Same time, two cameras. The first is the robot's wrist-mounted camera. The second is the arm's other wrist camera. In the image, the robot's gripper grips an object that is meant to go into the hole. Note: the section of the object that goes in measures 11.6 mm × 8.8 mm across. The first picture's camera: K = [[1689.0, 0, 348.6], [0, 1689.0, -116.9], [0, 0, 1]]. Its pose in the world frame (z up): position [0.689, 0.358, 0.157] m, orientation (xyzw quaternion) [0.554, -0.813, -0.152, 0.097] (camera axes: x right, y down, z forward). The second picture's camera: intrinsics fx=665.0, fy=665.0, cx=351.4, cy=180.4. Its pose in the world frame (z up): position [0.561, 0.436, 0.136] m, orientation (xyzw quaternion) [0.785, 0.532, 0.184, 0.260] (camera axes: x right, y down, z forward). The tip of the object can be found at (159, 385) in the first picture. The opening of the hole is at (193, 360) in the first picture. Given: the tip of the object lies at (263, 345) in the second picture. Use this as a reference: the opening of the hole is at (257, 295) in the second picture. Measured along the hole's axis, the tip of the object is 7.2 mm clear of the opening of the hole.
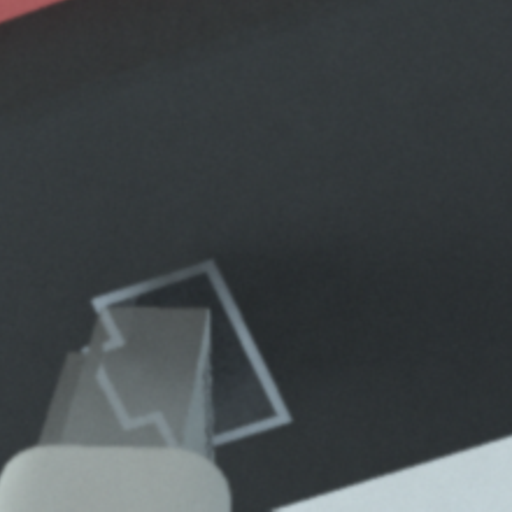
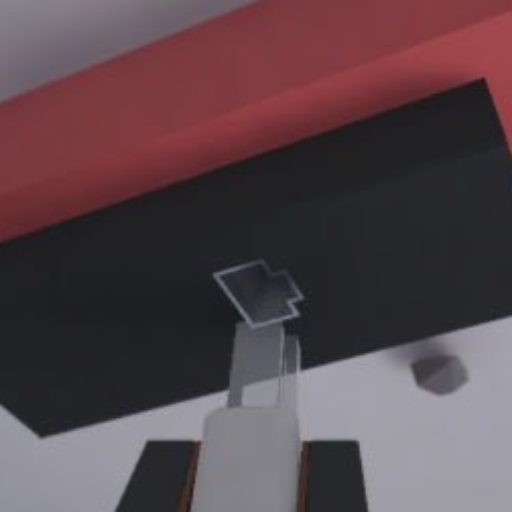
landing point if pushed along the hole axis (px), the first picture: (171, 316)
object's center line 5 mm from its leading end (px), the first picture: (147, 437)
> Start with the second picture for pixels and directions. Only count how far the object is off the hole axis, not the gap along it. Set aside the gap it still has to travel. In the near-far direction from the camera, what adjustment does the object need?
Move it nearer the camera.
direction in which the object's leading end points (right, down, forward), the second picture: [-0.03, -0.62, 0.78]
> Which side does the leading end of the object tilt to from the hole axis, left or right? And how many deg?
left, 1°
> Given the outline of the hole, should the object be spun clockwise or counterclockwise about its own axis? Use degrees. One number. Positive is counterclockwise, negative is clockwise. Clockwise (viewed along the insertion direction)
22
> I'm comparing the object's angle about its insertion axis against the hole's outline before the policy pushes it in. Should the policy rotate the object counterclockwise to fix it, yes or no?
Yes.
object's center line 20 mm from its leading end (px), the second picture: (252, 471)
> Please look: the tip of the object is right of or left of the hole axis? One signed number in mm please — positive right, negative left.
1.9
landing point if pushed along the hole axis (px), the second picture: (267, 309)
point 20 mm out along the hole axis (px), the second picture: (242, 405)
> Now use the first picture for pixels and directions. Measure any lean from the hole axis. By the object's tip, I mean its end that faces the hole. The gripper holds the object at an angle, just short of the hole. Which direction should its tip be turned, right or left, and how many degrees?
Left, 2 degrees
